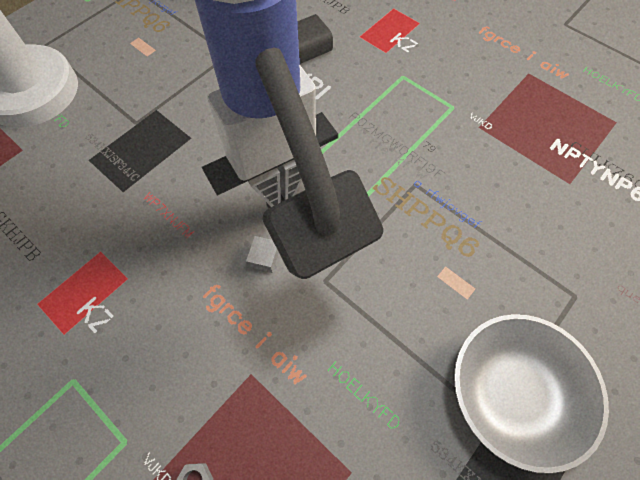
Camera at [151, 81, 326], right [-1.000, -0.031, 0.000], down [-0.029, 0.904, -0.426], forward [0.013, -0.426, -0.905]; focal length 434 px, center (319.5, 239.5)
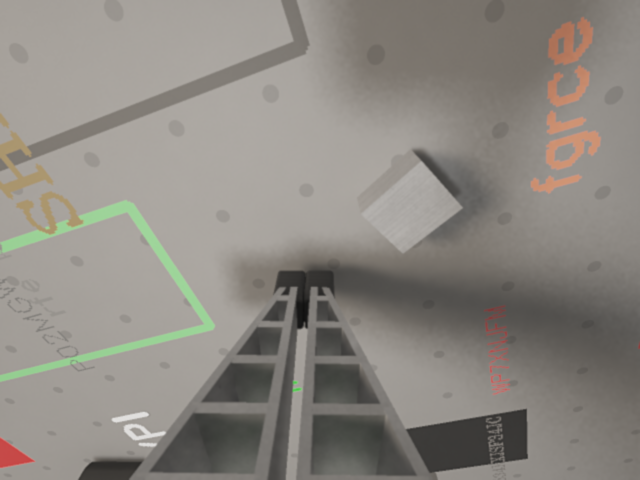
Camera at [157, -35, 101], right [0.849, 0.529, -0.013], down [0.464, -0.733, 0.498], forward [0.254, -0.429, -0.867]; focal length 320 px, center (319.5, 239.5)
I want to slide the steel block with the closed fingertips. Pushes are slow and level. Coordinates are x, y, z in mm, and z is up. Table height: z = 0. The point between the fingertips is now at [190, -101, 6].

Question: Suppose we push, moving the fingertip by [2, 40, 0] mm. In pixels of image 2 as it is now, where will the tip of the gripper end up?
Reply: [377, 202]

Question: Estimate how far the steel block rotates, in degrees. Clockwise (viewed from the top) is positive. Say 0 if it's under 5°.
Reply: 32
